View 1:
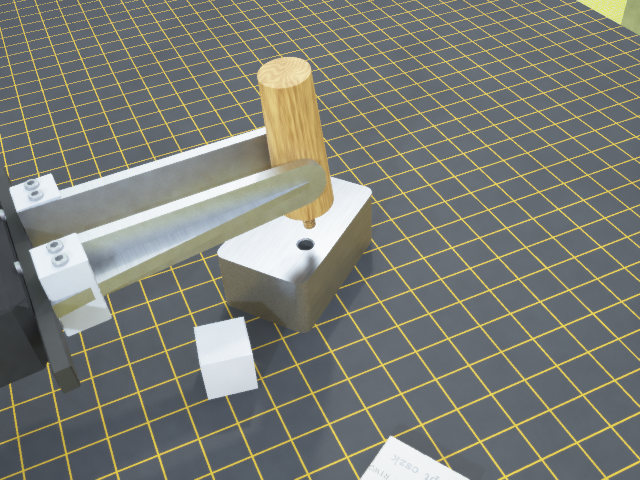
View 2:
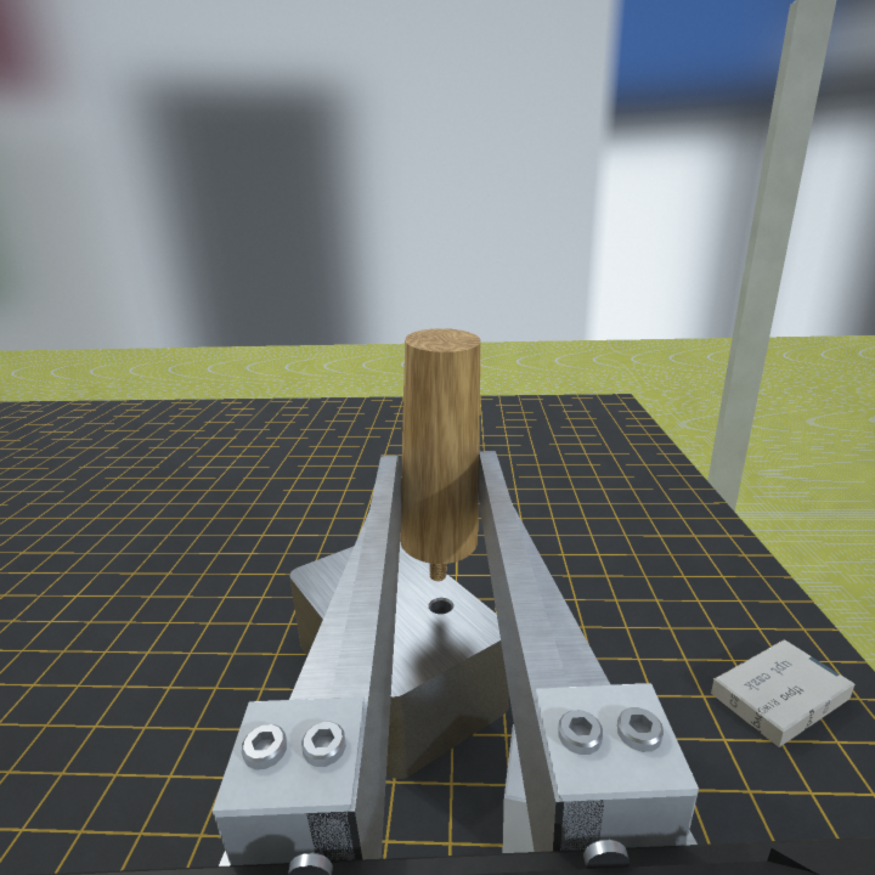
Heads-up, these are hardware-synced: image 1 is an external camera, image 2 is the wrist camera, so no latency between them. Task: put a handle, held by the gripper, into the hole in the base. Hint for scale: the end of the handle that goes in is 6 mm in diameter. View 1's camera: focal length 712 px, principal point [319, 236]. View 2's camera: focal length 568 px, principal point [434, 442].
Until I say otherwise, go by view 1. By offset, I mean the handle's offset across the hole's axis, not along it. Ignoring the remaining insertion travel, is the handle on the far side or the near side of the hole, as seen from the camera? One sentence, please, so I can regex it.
It is on the far side.

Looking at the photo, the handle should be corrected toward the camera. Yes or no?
Yes

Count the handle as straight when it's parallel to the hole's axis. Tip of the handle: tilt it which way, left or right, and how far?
4° to the left

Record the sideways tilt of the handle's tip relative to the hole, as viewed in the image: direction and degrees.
Right, 4°

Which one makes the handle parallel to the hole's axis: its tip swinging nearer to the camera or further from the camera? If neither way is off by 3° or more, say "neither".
Nearer

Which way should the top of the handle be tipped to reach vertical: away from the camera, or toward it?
away
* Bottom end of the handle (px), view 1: [309, 225]
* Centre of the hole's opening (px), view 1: [305, 244]
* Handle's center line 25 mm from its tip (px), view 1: [303, 185]
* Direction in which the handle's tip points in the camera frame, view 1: [0.11, 0.68, 0.72]
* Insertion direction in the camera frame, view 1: [0.04, 0.74, 0.67]
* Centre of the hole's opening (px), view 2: [441, 605]
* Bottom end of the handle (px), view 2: [437, 576]
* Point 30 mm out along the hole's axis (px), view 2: [438, 530]
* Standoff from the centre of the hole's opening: 10.1 mm
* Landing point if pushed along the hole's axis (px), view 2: [438, 599]
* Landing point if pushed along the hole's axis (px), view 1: [310, 241]

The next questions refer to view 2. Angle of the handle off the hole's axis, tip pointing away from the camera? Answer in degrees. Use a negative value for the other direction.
5

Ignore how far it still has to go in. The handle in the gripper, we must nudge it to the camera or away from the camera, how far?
To the camera, 3.2 mm.

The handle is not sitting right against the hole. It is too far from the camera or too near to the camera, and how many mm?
Too far from the camera, by 3.2 mm.
